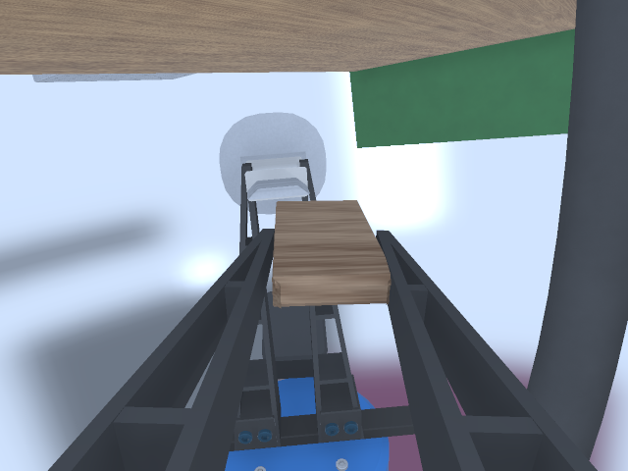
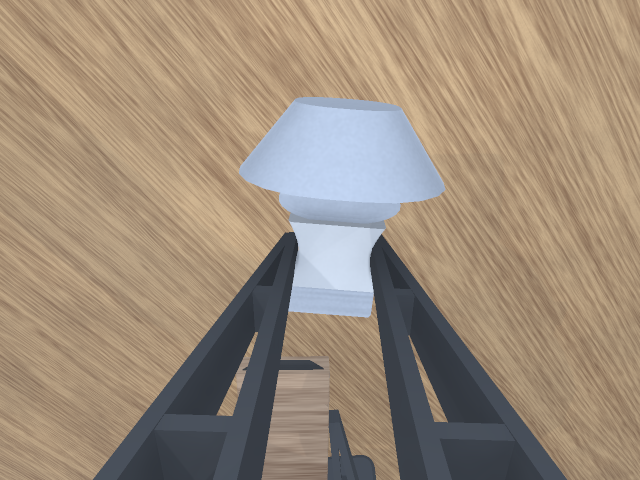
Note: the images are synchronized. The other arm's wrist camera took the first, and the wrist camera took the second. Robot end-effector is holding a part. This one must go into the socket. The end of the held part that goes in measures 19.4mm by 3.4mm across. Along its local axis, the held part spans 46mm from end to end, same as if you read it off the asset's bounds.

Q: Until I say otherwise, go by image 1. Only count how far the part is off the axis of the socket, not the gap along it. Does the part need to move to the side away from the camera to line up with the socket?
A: Yes

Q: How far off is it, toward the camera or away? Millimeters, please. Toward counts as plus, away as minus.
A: +1.8 mm

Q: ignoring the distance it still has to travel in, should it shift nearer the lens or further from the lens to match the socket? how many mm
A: further from the lens, 1.8 mm

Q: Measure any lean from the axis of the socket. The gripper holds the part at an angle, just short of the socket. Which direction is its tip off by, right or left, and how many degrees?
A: Right, 3.7 degrees

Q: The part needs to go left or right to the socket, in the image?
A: Right

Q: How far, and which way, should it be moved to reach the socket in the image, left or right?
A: 10.7 mm right
